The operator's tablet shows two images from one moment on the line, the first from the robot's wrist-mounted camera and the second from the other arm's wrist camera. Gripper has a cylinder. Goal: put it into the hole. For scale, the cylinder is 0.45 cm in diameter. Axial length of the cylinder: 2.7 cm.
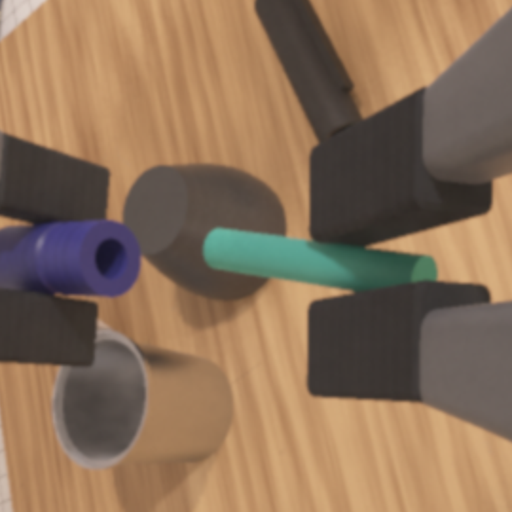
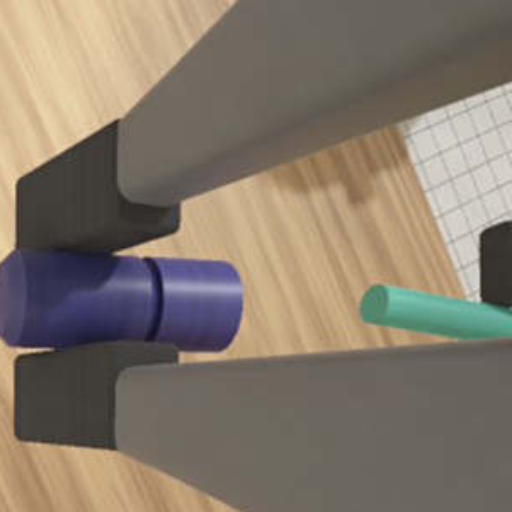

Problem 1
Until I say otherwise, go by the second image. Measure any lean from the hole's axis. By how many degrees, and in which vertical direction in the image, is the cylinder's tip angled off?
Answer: 6.5° up
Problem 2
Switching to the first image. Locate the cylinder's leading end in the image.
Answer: (218, 248)
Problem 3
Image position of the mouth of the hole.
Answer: (111, 258)
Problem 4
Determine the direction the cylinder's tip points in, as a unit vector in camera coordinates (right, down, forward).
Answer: [-0.73, -0.20, 0.65]
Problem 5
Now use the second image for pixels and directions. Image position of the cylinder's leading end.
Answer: (373, 303)
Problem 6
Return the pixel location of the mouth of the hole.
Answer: (217, 307)
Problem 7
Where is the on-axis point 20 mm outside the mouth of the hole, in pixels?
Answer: (379, 313)
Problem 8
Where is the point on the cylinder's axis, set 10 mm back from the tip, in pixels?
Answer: (447, 317)
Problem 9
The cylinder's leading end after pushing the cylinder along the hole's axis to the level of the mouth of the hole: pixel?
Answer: (217, 297)
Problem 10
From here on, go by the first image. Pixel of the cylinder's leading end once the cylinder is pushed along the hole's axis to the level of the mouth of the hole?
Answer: (112, 250)
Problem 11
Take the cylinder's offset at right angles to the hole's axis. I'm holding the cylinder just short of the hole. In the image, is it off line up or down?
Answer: up
